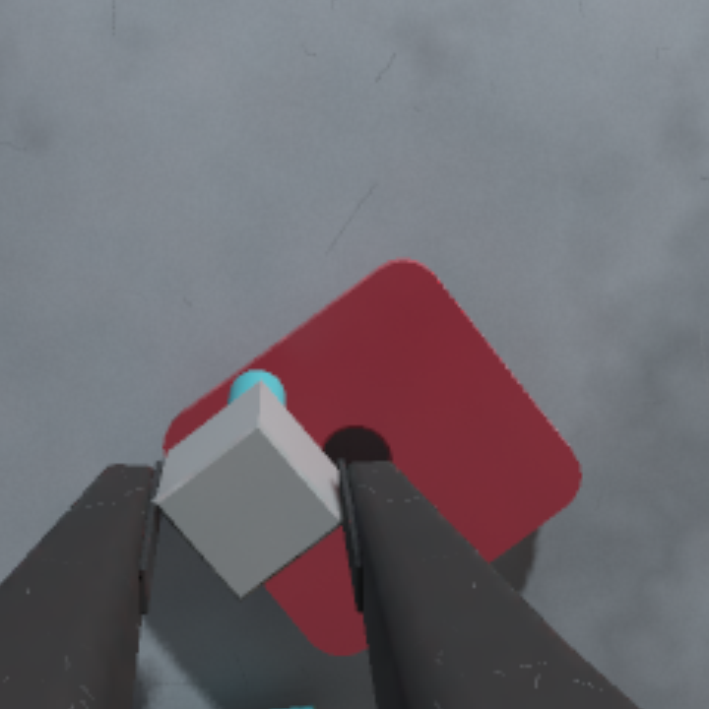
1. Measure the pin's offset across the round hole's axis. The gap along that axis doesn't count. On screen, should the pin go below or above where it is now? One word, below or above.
below

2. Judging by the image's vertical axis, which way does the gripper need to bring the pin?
Down

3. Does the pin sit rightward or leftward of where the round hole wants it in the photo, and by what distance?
Leftward, 14.8 mm

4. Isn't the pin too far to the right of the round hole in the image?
No

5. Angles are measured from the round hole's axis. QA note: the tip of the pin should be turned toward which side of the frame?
Right

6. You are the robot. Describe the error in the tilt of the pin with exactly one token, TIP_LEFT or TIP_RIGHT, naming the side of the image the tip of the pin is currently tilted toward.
TIP_LEFT

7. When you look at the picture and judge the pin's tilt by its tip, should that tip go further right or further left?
The tip should go further right.
